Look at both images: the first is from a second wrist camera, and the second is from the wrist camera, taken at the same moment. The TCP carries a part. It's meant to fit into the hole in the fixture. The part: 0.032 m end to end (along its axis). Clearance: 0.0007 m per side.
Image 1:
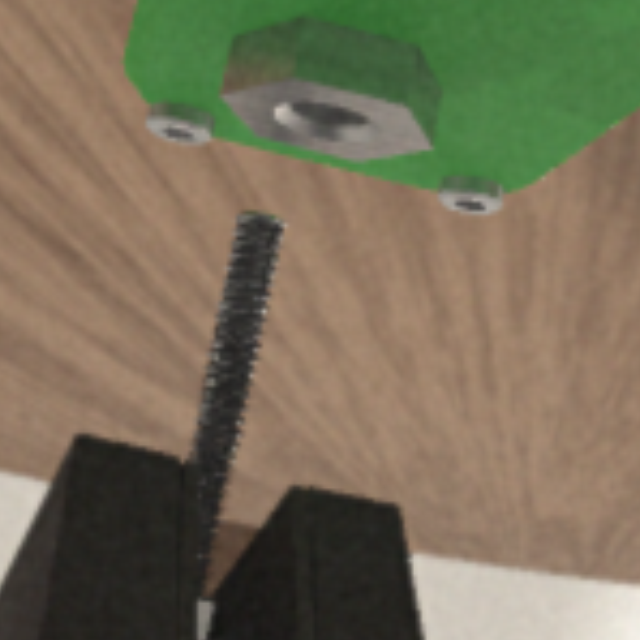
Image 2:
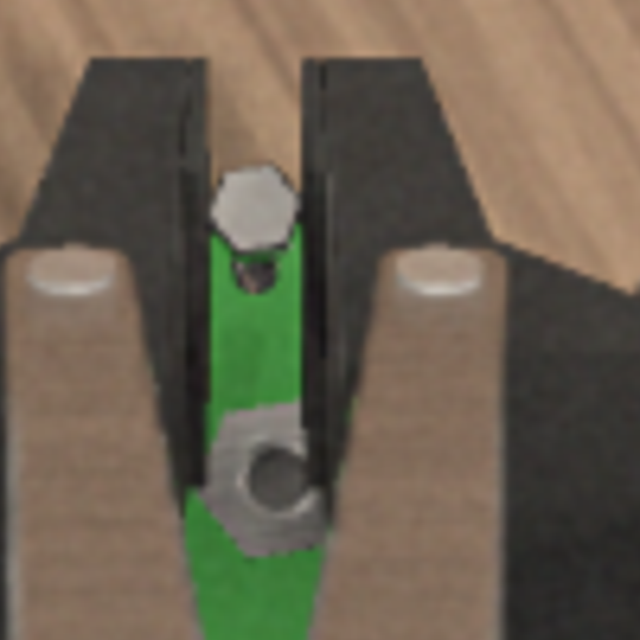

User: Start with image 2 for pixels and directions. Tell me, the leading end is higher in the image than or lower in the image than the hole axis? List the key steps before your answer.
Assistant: Leading end at (255, 272), hole at (279, 478)
Gap along the axis ≈ 2.5 mm
Pushed straight in, it lands at (255, 277)
Its miss has a component of 201.8 px toward the top of the picture
Scale that way ≈ 11.68 px/mm
Offset = 201.8 / 11.68 = 17.3 mm
So: Higher
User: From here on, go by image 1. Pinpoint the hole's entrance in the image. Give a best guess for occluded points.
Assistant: (327, 122)
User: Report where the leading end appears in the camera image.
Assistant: (261, 218)
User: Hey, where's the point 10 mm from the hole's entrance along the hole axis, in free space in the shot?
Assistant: (298, 270)
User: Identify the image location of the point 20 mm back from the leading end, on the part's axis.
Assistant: (208, 475)
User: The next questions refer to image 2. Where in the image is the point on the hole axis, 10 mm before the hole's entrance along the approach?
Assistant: (280, 473)
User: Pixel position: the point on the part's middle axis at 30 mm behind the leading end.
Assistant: (255, 213)
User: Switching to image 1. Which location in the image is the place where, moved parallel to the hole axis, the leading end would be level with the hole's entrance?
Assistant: (268, 186)
